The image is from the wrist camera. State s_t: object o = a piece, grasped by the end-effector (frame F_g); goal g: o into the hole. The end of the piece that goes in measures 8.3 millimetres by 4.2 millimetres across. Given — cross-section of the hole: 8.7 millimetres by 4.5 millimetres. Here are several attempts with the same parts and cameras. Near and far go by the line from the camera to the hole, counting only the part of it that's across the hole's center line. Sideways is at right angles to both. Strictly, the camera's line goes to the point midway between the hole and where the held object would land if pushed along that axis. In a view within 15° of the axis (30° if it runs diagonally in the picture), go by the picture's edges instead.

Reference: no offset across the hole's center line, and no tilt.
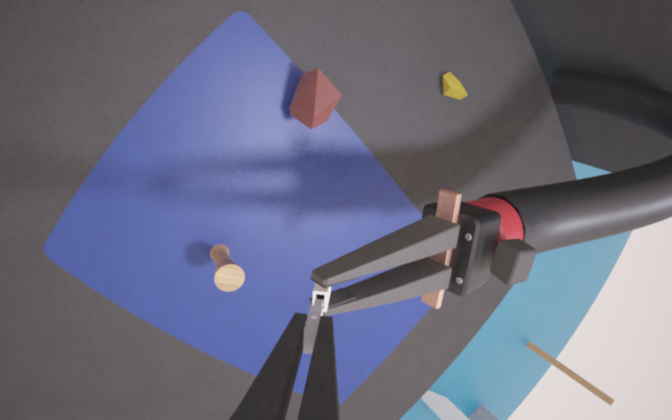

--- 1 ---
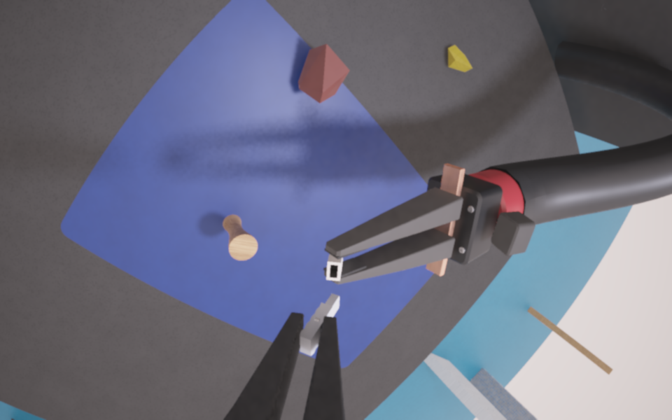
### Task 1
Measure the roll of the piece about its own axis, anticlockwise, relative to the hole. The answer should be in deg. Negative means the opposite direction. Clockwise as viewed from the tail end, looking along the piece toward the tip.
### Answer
-1
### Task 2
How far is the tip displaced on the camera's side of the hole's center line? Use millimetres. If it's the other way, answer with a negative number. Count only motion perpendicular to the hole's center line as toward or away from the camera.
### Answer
0.6
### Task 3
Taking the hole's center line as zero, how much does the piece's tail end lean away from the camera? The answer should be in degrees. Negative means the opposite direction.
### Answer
11
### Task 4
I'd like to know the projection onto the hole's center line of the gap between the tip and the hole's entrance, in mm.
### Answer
27.3 mm

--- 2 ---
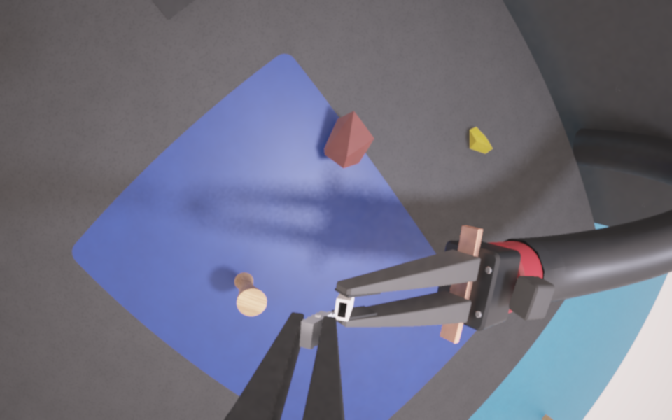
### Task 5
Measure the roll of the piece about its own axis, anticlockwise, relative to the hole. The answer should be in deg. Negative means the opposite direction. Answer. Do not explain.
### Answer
2
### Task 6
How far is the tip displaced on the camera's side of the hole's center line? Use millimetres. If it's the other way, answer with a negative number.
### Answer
-3.1
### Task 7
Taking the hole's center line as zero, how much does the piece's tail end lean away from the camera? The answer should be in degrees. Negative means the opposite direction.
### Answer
-4
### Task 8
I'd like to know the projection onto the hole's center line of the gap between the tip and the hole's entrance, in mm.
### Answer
10.0 mm

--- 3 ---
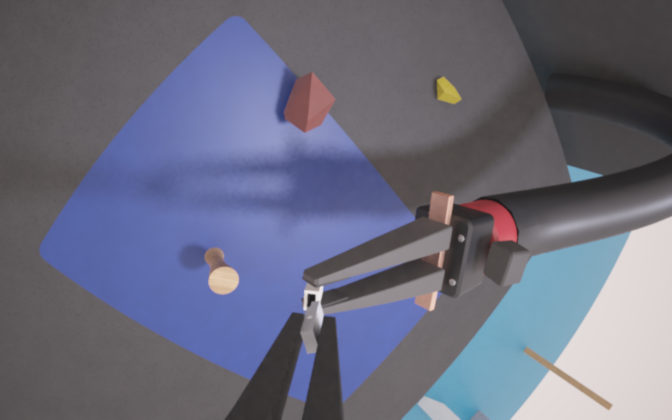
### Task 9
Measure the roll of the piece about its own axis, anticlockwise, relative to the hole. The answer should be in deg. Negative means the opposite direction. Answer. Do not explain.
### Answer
18
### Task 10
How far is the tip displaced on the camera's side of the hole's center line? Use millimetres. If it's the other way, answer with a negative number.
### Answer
-0.3
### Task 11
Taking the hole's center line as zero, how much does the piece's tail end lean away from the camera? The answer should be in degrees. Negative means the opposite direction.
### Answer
-2
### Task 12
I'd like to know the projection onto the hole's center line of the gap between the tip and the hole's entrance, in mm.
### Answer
4.7 mm
